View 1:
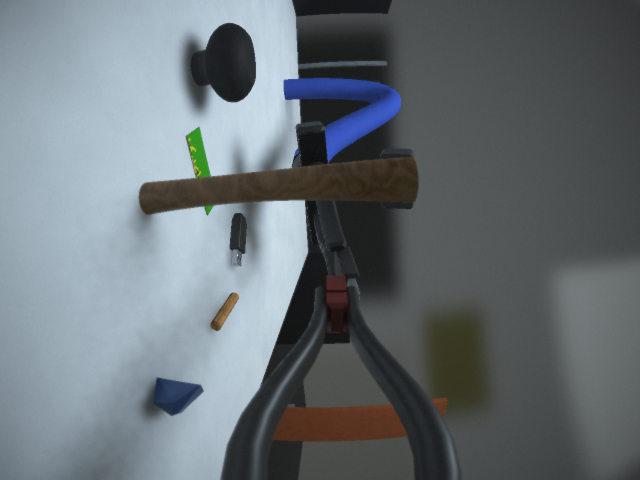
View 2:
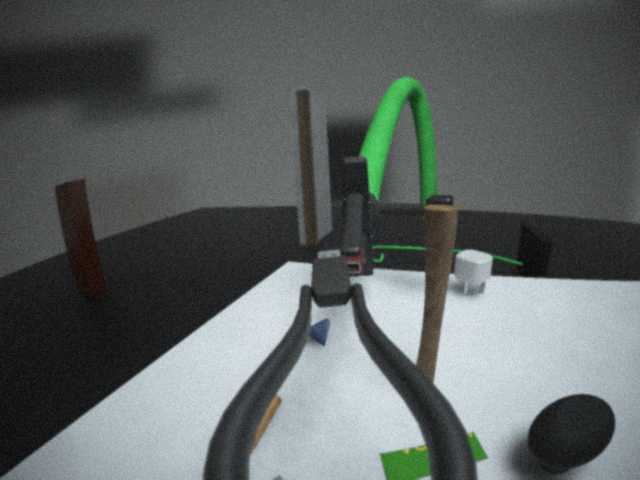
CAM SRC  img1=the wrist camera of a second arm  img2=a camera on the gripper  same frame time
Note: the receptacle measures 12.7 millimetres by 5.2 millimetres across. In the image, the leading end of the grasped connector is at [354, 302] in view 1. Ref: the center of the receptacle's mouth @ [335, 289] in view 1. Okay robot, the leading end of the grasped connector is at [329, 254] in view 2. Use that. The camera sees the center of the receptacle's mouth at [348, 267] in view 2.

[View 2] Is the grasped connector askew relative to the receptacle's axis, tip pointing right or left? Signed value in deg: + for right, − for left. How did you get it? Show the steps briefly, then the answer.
Tip at [329, 254]
30 mm back along its center line: [330, 282]
If it were straight, that would be at [320, 275]
The difference has a component of 11.7 px right
At about 2.13 px/mm, that's 11.7 / 2.13 = 5.5 mm
Its tail end leans asin(5.5 / 30) = 11° that way, so its tip points left
Final answer: -11
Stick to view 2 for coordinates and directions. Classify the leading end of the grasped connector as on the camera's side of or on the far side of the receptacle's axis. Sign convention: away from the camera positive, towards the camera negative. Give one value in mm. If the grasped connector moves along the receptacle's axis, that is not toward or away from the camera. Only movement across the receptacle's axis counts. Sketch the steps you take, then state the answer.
View 2: tip at [329, 254], receptacle at [348, 267]
View 1: tip at [354, 302], receptacle at [335, 289]
Let g be the gap along the axis, d the offset away from view 2's camera, and s the offset to the right in view 2
s ≈ -12.6 mm
In view 2 it looks -5.4 mm out along the axis: 0.38 g + 0.92 d + 0.09 s = -5.4
In view 1 it looks -6.9 mm out along the axis: 0.54 g - 0.25 d + 0.8 s = -6.9
Solving: g = 3.1 mm, d = -5.9 mm
Final answer: -5.9
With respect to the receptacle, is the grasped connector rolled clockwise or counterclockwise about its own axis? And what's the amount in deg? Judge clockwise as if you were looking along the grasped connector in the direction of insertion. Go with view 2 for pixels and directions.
counterclockwise, 1°
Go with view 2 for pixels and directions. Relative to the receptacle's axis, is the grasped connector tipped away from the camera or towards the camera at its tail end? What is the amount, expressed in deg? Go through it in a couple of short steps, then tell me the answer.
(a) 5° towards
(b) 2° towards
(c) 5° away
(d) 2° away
If it were straight, the grasped connector would be seen about 21° from end-on
It's seen about 26° from end-on
Its tail end leans 26 - 21 = 5° away from the camera, so its tip points towards the camera
Final answer: c
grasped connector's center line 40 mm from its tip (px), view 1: [341, 257]
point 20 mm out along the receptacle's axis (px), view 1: [334, 269]
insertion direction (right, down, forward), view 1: [-0.02, 0.41, -0.91]
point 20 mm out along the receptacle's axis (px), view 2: [345, 282]
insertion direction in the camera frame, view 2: [0.16, -0.30, 0.94]
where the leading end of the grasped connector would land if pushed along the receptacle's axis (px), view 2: [329, 252]
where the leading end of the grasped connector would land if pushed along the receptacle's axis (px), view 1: [355, 305]
